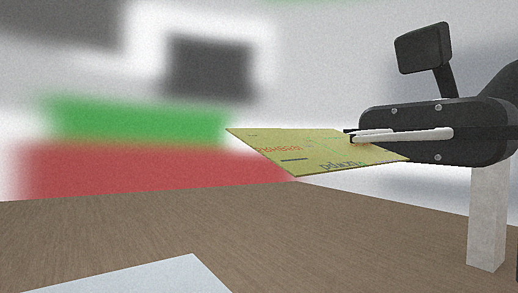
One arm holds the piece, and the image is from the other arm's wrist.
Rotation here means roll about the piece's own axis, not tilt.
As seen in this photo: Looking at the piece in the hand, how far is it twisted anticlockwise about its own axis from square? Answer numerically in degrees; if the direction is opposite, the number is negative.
-19
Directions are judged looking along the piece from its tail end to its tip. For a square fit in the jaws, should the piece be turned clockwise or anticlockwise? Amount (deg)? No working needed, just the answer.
Clockwise, 19°
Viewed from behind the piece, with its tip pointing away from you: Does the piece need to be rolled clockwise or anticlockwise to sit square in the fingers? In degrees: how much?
Clockwise, 19°
